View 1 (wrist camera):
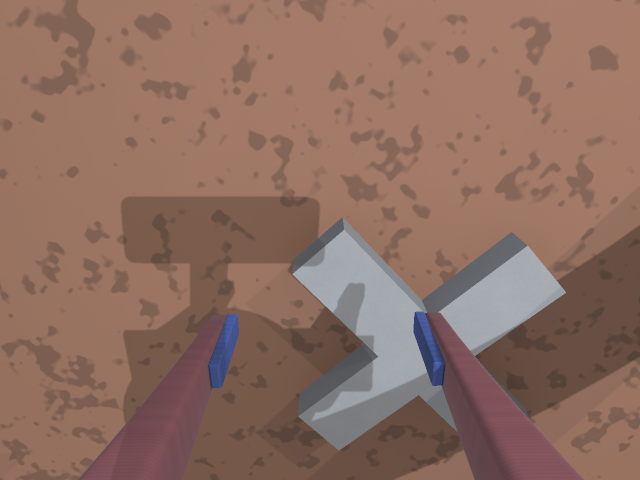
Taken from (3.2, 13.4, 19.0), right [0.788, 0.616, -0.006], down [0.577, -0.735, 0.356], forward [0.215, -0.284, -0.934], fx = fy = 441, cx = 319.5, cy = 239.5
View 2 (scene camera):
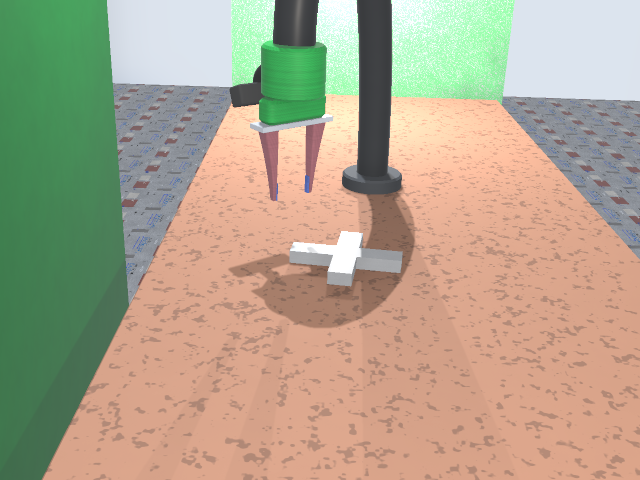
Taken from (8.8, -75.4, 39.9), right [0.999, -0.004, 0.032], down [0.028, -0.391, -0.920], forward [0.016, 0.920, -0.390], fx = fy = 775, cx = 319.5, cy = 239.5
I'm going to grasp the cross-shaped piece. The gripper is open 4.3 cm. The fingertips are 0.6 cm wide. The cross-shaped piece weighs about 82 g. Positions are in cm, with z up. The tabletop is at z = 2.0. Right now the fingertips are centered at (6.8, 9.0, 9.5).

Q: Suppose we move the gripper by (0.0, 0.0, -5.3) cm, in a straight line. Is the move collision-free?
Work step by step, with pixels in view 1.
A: Path of the gripper's tip: (325, 322) to (324, 243)
Height above the table: 7.5 cm to 2.2 cm
Nothing is in the way.
Answer: Yes

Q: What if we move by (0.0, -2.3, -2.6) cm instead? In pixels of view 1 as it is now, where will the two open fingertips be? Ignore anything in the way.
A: (211, 329) and (348, 328)

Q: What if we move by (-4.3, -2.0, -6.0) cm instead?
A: (140, 211) and (257, 209)
